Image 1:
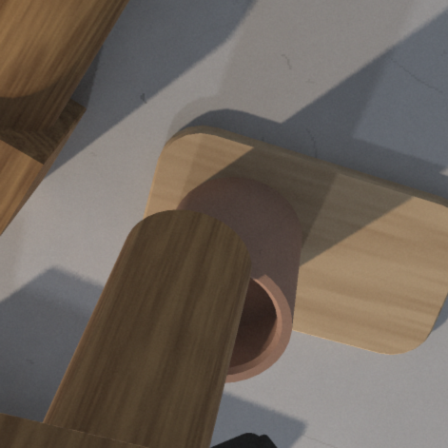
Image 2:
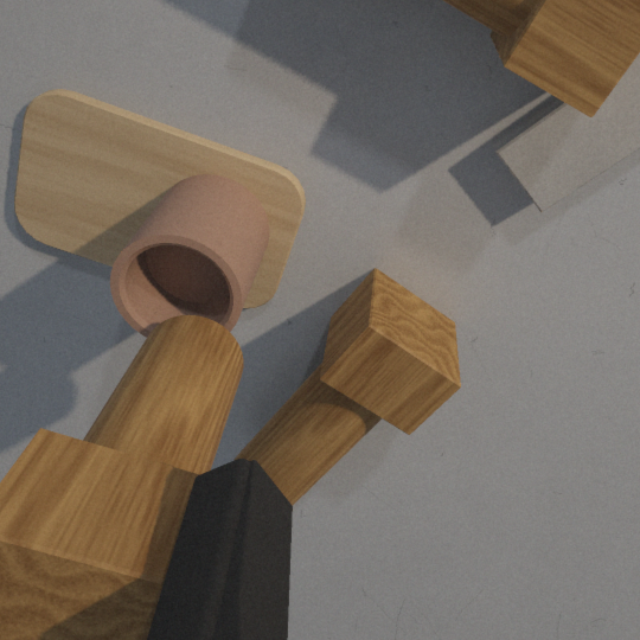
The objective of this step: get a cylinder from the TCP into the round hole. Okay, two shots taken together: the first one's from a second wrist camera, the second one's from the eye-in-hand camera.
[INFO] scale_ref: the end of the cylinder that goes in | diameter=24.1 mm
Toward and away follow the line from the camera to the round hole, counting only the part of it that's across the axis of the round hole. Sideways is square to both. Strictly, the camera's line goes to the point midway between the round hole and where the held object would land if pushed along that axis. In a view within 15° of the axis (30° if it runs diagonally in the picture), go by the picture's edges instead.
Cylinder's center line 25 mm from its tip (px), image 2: x=165, y=419
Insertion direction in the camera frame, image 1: [-0.05, -0.46, 0.88]
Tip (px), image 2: x=193, y=360
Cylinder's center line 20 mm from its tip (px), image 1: x=163, y=333
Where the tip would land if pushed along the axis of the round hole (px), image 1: x=191, y=253
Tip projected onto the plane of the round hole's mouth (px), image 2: x=197, y=351
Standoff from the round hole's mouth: 4 mm
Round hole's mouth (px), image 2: x=176, y=294
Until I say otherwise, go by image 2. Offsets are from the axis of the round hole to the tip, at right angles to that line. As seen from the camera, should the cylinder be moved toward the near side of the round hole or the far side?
near
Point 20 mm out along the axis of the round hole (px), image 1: x=199, y=384
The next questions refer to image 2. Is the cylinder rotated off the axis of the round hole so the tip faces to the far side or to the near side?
Far side
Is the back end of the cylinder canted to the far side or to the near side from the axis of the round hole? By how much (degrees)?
7° to the near side
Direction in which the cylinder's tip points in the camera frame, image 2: [0.01, -0.40, 0.92]
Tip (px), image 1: x=187, y=262
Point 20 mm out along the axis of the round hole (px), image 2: x=148, y=343
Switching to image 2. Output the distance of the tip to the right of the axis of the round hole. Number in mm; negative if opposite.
10
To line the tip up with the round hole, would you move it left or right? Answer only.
Left
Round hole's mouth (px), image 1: x=215, y=322
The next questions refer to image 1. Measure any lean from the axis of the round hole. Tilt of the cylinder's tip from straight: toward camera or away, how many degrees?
Toward, 7°
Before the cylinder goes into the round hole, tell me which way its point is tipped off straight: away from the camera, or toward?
Toward
